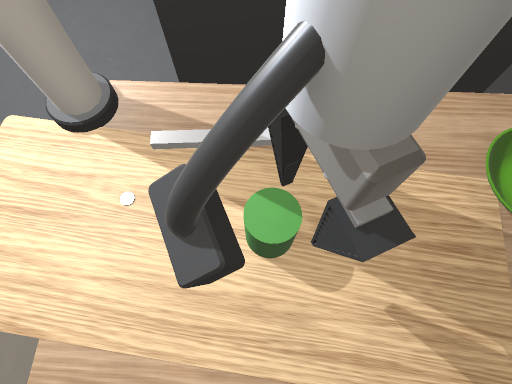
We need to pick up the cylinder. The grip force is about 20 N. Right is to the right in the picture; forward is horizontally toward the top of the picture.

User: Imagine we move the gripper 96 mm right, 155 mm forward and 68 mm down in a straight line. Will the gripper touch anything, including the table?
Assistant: No.
